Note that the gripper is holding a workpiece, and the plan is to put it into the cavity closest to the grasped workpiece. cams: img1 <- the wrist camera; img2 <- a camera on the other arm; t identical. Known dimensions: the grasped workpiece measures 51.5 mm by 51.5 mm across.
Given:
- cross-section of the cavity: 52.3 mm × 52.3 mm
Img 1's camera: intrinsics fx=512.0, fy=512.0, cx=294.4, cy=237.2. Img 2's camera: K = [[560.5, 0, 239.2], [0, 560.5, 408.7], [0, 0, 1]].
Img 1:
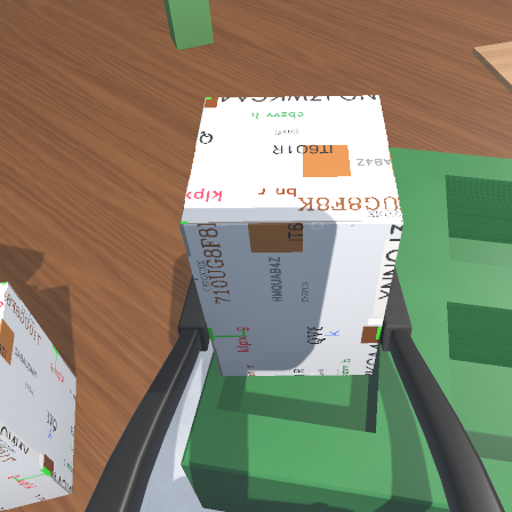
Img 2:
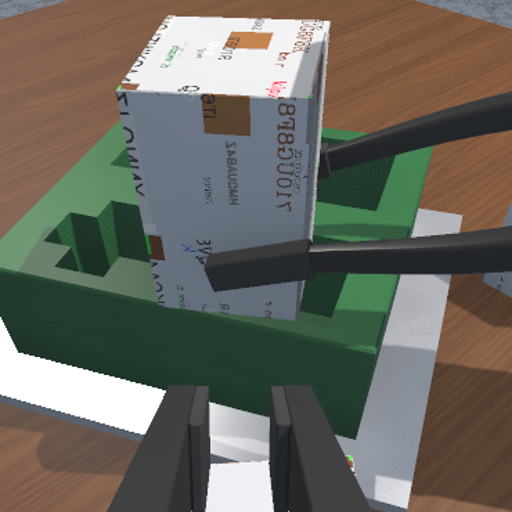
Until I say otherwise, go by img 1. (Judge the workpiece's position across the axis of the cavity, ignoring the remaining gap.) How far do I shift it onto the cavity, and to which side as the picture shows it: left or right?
3.9 mm to the right
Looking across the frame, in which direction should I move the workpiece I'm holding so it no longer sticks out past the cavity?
To the right.
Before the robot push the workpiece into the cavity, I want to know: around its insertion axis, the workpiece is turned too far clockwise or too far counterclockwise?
Too far counterclockwise
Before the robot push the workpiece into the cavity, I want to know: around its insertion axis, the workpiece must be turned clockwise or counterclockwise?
Clockwise
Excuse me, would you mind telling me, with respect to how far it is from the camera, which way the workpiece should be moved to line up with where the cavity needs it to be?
Nearer the camera
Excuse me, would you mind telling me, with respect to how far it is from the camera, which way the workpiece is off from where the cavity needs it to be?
Too far from the camera
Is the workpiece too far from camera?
Yes
